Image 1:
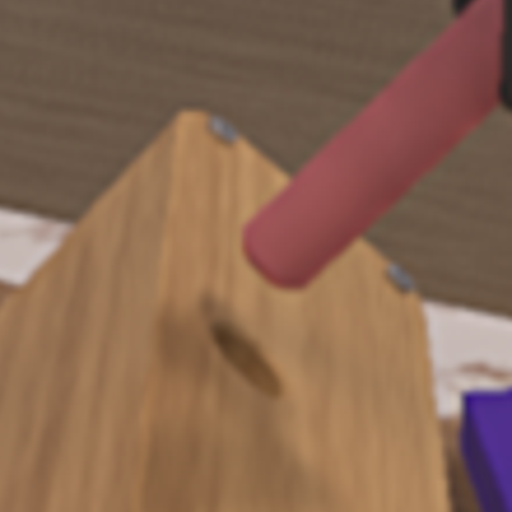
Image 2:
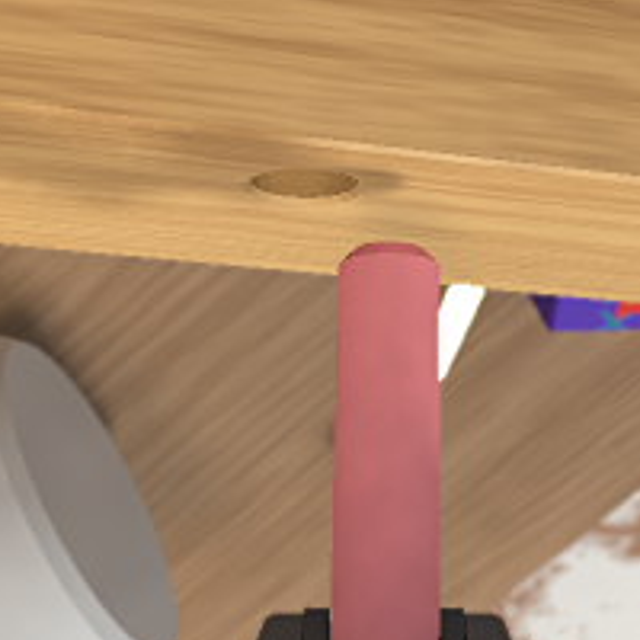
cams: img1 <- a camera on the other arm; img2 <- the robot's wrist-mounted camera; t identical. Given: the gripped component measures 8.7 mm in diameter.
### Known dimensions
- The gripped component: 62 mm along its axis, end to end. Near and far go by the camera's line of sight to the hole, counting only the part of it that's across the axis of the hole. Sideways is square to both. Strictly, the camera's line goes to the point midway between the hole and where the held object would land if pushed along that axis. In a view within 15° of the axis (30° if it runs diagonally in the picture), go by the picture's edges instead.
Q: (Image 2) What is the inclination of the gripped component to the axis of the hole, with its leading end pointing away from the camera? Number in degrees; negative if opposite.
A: -1

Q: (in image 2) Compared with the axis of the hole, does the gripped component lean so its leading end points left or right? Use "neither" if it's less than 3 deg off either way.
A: neither

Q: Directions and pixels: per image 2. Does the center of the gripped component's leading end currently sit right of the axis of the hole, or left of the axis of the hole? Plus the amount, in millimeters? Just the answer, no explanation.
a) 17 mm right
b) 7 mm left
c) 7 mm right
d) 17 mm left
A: c

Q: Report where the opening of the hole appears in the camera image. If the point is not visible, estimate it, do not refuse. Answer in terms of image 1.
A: [251, 359]

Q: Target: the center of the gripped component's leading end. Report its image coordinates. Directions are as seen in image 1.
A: [264, 267]

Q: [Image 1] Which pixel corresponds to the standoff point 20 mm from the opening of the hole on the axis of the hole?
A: [390, 219]

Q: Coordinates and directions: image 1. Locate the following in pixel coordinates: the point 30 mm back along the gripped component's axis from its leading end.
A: [479, 60]

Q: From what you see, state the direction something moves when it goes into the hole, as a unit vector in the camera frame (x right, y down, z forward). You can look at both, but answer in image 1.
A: [-0.65, 0.65, 0.38]

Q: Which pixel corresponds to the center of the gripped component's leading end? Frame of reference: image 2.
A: [389, 250]

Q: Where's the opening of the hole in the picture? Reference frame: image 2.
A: [304, 188]

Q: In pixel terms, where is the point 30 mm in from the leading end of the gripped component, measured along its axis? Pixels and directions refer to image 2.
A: [385, 616]

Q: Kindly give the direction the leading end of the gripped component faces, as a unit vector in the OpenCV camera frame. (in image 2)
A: [0.01, -0.94, 0.35]

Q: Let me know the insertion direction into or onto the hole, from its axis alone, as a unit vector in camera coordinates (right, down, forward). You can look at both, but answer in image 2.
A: [0.00, -0.93, 0.37]

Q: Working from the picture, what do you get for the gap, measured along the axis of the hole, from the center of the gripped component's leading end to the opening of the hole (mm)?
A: 6 mm

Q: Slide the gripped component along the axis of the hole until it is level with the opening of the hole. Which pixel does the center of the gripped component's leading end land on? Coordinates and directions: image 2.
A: [389, 183]

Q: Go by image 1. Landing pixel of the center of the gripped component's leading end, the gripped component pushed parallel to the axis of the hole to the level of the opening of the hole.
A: [224, 308]

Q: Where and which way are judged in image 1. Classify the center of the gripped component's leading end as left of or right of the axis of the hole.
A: left

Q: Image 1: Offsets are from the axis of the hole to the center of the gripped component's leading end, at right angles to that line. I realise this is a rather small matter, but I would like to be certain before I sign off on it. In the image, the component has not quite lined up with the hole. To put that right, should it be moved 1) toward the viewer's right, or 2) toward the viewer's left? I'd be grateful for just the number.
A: 1
